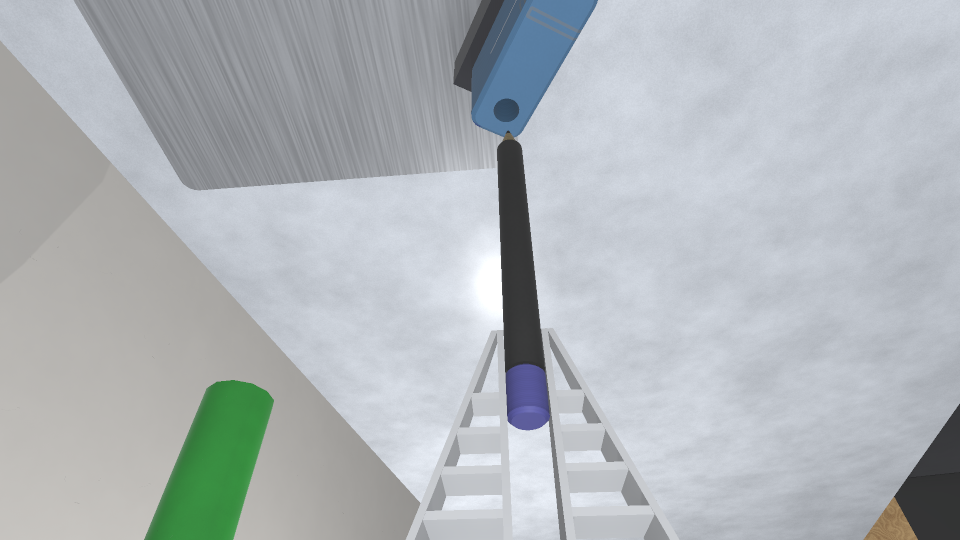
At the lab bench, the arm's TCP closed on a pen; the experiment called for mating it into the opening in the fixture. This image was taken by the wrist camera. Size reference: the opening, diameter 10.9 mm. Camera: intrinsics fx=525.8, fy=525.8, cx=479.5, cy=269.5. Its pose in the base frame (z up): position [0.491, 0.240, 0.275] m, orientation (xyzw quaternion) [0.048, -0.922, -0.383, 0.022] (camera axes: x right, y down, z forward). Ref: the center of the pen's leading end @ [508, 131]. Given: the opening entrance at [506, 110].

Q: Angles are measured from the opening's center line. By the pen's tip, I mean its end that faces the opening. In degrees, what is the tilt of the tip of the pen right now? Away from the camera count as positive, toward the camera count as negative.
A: +2°

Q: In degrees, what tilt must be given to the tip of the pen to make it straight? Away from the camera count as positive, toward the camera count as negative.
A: -2°

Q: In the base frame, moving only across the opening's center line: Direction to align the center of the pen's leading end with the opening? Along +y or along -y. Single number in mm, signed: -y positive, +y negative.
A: 1.9

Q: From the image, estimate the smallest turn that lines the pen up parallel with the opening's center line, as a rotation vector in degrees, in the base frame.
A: [-1, -1, 0]

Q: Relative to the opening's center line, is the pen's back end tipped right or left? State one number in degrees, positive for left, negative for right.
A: 0

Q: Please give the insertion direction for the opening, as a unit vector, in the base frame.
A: [0.00, 0.00, -1.00]

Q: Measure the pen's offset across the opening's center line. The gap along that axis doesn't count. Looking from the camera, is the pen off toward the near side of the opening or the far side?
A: Far side

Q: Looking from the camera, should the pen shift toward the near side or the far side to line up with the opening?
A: Near side

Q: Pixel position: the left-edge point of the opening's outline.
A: [493, 111]

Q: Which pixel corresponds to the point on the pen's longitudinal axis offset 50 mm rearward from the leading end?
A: [513, 204]

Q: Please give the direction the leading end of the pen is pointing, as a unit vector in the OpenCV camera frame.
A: [0.00, -0.69, 0.72]

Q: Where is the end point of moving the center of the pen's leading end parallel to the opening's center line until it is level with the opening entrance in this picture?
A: [506, 114]
